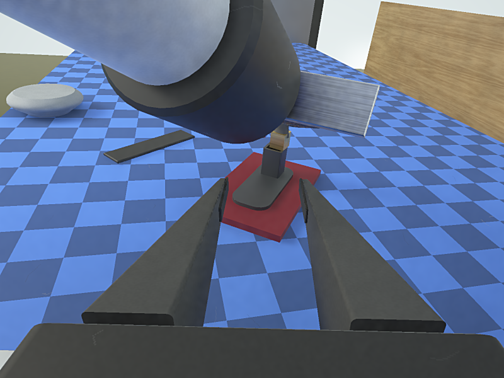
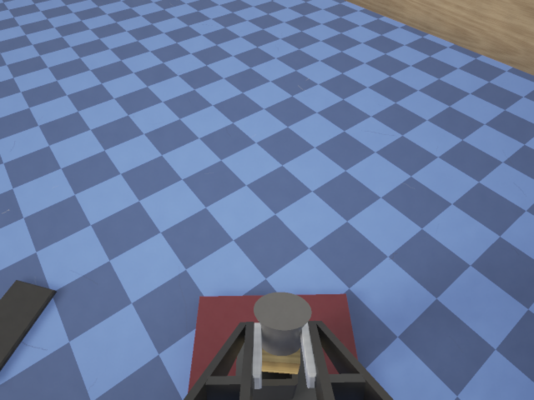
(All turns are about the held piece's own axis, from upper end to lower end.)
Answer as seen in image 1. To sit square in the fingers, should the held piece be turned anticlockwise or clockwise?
anticlockwise

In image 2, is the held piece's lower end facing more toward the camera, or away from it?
away

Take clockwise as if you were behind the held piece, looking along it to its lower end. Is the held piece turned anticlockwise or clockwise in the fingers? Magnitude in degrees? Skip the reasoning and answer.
5° clockwise

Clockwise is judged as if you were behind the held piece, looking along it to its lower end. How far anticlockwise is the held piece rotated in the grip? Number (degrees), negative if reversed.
-5
